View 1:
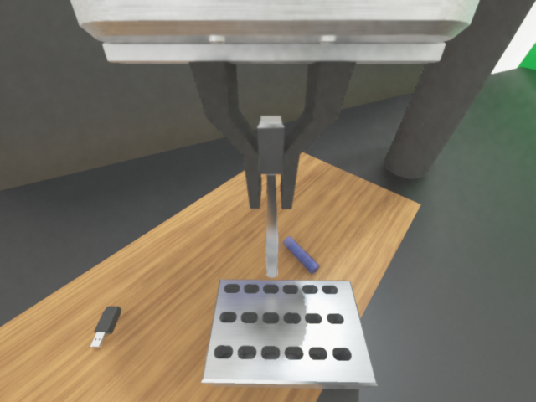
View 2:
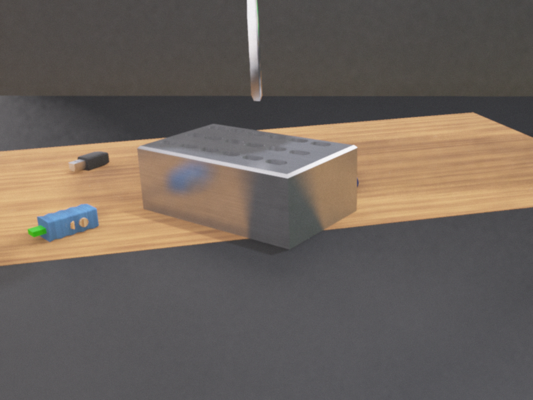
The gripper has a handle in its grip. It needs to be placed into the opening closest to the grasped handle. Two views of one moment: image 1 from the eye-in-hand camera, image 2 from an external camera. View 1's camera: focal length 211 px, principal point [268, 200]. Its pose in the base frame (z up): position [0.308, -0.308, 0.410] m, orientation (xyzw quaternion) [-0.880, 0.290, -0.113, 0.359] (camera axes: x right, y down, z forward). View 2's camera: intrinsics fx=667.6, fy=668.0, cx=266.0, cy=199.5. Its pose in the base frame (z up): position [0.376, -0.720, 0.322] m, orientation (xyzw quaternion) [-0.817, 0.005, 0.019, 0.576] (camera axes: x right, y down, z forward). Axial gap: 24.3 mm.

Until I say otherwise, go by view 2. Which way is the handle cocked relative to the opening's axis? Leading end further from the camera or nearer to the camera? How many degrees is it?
0 degrees

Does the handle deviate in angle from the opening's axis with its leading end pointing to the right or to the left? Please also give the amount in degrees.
0 degrees
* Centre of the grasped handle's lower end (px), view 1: [272, 276]
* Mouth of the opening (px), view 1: [270, 288]
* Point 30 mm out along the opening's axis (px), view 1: [270, 275]
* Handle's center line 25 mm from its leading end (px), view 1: [272, 263]
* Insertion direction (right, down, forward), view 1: [0.01, 0.70, 0.72]
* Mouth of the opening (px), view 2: [256, 133]
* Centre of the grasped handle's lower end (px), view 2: [257, 100]
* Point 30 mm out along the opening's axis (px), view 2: [254, 93]
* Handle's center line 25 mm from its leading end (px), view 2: [255, 65]
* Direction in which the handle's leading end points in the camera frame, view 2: [0.04, 0.94, 0.33]
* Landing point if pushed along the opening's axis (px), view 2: [258, 133]
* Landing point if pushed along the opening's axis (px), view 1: [272, 287]
